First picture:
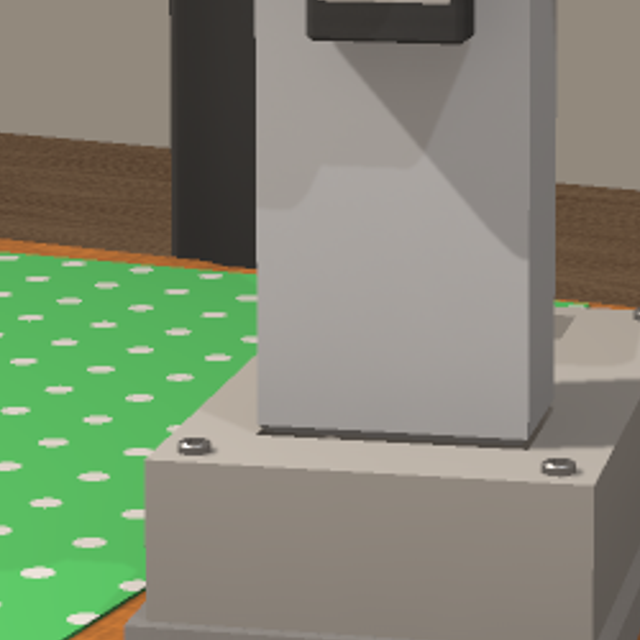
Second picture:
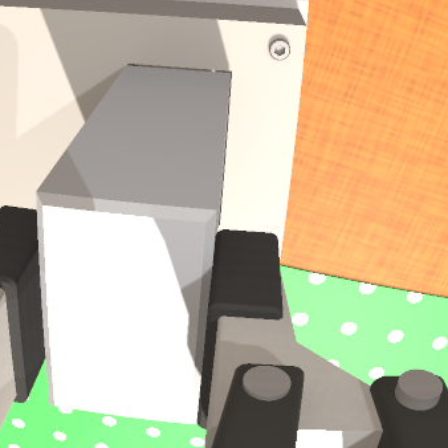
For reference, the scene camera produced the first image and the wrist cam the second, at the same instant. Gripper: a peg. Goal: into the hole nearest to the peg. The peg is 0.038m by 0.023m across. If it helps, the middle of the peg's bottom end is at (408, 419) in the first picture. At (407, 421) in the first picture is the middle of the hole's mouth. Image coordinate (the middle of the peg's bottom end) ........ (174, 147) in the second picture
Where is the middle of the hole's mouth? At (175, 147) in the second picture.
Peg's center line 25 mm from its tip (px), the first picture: (408, 245)
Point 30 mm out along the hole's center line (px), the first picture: (407, 212)
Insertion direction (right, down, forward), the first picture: [0.00, 0.99, 0.13]
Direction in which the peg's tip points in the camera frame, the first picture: [0.00, 0.99, 0.13]
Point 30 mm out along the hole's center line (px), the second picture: (158, 207)
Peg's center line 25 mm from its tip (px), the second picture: (160, 195)
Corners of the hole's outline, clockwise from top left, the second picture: (127, 63), (232, 71), (219, 225), (123, 216)
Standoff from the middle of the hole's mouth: 0 mm
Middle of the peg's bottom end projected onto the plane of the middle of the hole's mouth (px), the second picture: (174, 147)
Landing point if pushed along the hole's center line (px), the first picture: (408, 420)
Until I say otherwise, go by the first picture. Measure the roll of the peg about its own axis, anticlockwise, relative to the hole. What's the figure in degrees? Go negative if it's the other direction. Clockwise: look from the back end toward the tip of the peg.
0
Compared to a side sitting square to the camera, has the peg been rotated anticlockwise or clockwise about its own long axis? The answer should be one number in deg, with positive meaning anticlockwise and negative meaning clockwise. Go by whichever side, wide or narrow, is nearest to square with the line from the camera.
-12
